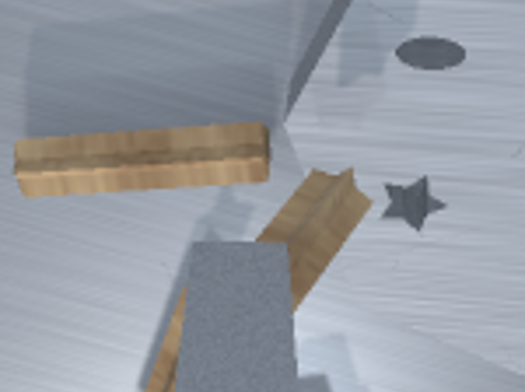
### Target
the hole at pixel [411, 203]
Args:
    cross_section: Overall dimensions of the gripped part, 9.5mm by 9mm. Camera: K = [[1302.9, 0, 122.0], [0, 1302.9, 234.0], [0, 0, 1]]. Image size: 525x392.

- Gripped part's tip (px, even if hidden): (341, 191)
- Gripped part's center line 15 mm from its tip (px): (298, 246)
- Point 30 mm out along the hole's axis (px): (413, 334)
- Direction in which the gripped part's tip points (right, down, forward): [0.49, -0.51, 0.70]
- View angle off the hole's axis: 33.8°
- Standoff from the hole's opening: 7.5 mm
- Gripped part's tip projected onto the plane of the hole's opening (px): (343, 162)
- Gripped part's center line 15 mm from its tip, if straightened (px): (337, 254)
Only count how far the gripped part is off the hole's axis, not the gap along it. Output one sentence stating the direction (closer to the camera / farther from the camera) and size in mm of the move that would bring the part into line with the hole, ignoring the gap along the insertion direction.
Move it 6.9 mm farther from the camera.
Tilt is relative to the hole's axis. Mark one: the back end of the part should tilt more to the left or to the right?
right
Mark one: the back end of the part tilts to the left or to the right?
left
